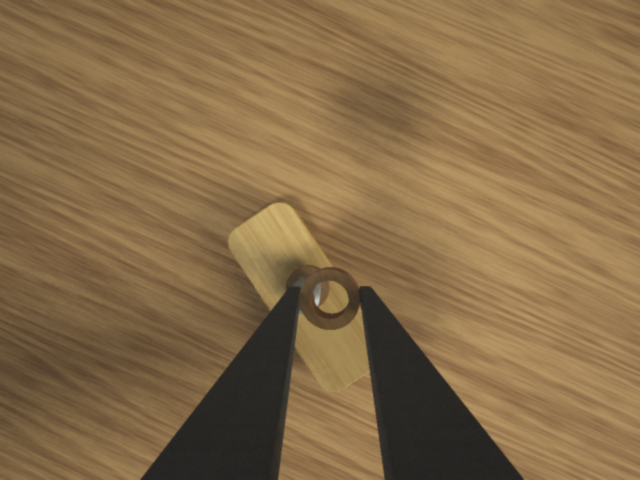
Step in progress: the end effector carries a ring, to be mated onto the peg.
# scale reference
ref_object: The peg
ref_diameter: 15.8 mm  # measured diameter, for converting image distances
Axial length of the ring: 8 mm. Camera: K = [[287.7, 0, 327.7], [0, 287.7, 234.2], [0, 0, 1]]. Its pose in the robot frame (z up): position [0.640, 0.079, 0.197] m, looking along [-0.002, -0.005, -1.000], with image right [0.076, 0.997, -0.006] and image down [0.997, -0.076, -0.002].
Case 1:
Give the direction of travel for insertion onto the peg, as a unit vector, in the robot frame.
[0.00, 0.00, -1.00]

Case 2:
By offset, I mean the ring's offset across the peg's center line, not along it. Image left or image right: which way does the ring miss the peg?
Image right

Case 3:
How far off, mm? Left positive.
-13.6 mm

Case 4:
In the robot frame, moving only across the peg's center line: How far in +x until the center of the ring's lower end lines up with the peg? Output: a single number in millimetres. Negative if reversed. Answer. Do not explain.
3.3

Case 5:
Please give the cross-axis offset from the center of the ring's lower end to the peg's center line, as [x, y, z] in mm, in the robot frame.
[3.3, -13.9, 0.0]

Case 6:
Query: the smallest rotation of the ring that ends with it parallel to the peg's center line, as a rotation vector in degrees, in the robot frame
[-7, -2, 0]

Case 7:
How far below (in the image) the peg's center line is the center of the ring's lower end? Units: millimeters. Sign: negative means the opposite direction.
-4.3
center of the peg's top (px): (303, 299)
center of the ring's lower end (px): (331, 295)
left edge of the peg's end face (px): (290, 299)
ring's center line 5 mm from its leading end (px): (329, 298)
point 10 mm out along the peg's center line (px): (300, 304)
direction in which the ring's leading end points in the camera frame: [0.13, -0.04, 0.99]

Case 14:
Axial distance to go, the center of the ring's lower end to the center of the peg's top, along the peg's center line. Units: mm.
Can't tell exactly from nearly end-on: roughly 7 to 23 mm. A side view would help.
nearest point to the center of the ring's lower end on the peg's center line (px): (300, 304)
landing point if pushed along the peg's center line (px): (331, 290)
